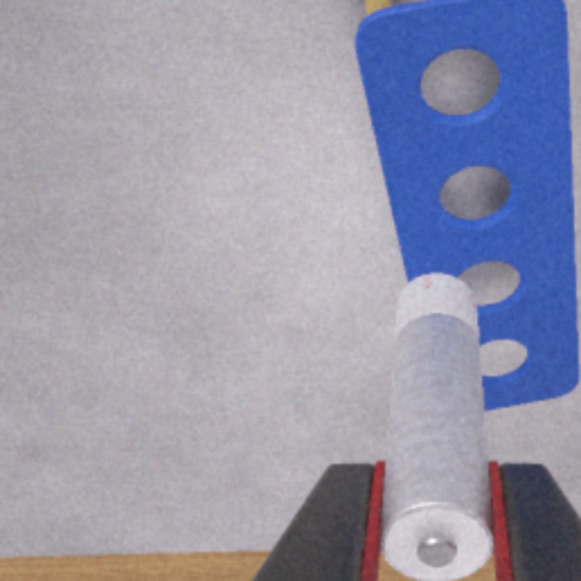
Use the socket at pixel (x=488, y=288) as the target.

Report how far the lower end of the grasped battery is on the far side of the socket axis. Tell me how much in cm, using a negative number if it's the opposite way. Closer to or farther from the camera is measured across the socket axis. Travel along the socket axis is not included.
-3.32

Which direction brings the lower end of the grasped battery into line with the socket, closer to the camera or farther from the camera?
Farther

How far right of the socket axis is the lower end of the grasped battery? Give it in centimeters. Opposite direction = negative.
-1.12

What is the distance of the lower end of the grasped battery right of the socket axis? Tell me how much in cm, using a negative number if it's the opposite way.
-1.12

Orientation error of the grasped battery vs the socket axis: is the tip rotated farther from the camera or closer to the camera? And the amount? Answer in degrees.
13° farther

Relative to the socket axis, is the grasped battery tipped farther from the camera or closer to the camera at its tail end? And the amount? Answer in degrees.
13° closer

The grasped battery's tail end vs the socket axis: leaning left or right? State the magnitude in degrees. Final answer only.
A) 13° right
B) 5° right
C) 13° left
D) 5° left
D

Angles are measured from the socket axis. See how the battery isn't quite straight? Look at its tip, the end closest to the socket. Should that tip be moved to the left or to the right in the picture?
Left

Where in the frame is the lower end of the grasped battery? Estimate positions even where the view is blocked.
[436, 305]

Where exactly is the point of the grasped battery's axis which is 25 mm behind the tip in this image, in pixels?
[436, 403]

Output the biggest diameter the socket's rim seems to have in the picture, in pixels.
66

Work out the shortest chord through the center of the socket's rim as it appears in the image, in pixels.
45

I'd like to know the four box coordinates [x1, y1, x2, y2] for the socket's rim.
[456, 264, 521, 310]

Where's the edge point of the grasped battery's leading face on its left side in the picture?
[398, 311]

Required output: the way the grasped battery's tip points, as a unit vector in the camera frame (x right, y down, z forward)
[0.00, -0.43, 0.90]

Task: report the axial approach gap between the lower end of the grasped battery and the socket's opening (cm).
3.17

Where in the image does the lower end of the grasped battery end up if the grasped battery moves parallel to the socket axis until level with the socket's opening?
[418, 193]

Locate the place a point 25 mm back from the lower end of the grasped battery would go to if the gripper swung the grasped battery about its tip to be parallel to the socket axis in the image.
[456, 425]

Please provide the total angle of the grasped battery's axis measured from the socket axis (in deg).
14
